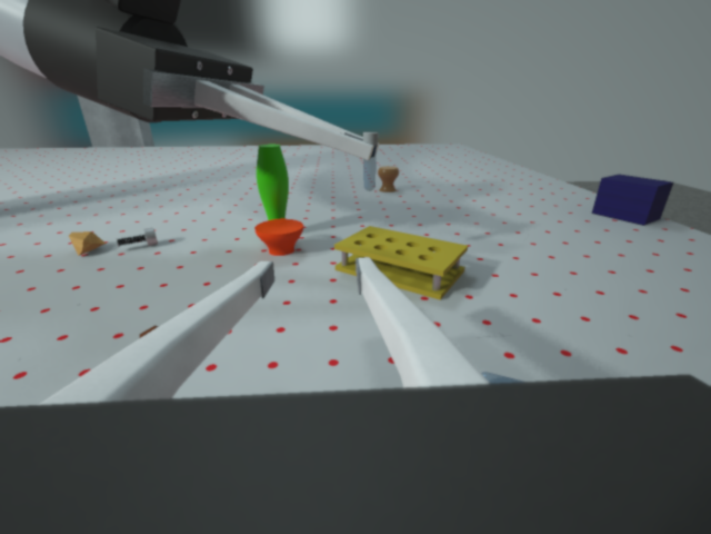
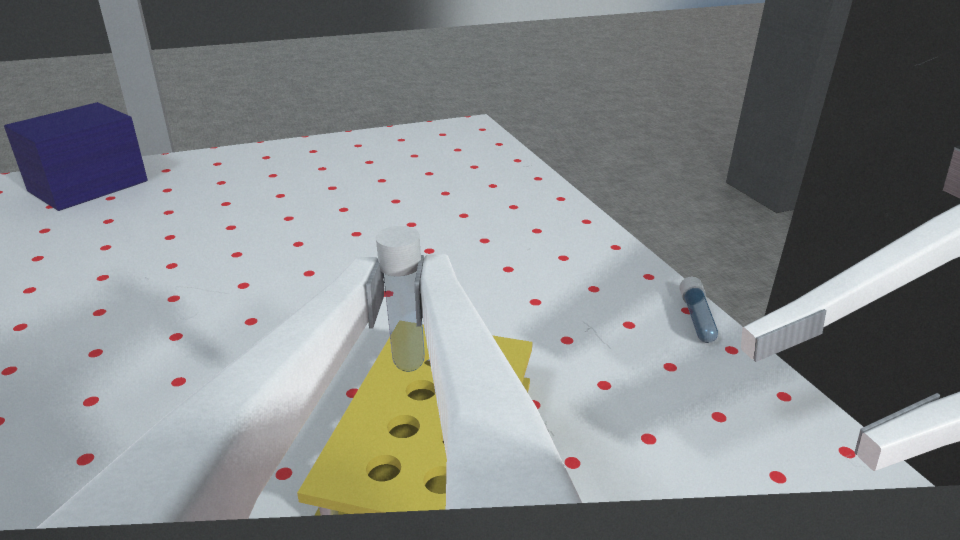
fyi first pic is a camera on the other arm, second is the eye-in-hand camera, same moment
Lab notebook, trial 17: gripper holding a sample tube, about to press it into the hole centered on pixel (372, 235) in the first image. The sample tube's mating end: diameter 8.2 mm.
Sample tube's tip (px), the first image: (369, 190)
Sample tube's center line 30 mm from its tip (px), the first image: (370, 146)
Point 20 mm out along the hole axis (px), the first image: (372, 210)
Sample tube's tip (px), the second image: (409, 367)
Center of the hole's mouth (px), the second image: (383, 467)
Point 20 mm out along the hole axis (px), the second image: (379, 415)
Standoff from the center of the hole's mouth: 36.5 mm
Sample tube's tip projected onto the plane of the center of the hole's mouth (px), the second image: (414, 468)
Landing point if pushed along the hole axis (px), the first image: (368, 239)
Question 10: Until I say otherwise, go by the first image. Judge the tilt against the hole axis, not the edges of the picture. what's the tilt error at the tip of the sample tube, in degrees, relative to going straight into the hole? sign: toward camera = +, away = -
+2°
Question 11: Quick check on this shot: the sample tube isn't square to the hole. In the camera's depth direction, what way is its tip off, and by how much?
Toward the camera, 2°
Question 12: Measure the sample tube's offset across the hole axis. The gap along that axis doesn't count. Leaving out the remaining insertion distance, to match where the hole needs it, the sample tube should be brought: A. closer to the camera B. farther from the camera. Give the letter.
B
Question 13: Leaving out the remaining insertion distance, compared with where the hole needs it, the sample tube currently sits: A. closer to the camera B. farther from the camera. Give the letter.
A
